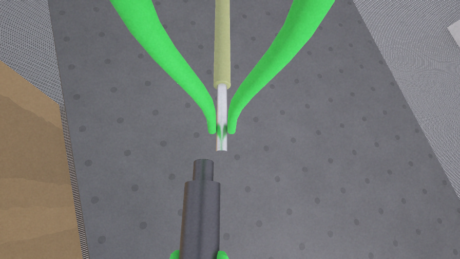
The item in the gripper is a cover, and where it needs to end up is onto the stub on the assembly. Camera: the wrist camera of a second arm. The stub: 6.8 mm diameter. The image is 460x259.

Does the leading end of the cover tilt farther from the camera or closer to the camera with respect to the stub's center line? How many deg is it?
1° farther
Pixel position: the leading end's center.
[203, 161]
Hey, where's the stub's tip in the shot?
[221, 152]
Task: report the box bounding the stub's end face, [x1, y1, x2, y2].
[215, 150, 227, 153]
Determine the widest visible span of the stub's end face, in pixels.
12
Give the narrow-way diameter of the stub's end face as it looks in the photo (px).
4
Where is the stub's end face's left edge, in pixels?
[215, 151]
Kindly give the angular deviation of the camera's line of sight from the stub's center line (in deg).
72
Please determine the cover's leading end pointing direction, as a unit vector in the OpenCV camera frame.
[0.00, -0.91, 0.42]
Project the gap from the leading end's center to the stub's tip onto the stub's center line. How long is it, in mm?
6.2 mm
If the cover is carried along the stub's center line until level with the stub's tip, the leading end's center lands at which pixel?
[204, 151]
